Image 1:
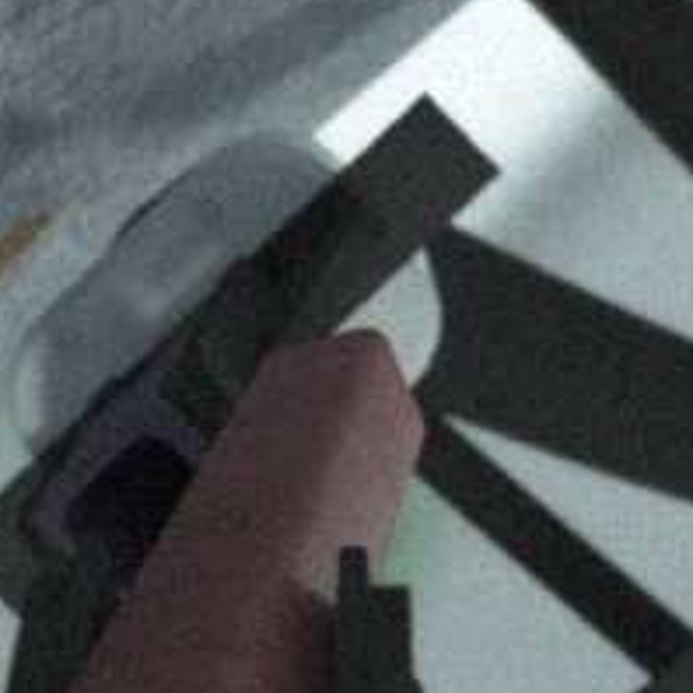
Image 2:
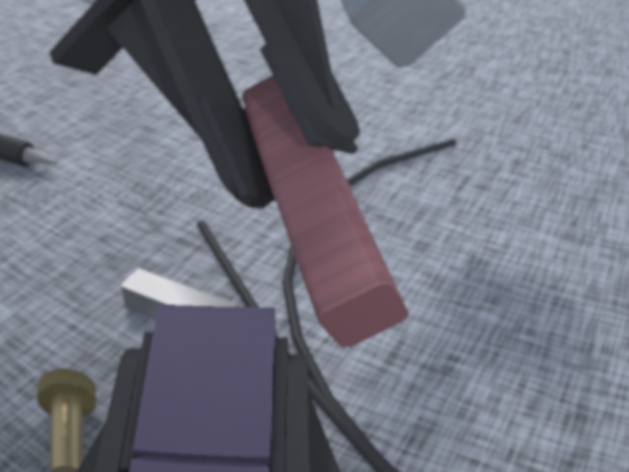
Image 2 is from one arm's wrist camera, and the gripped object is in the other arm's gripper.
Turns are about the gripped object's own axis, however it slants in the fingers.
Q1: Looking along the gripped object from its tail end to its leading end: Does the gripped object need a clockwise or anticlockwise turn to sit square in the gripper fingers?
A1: Clockwise
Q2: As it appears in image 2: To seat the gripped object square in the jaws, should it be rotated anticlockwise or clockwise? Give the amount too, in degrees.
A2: Anticlockwise, 20.5°
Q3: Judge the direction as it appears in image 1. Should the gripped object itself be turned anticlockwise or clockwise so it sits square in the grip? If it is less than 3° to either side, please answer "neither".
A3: Clockwise
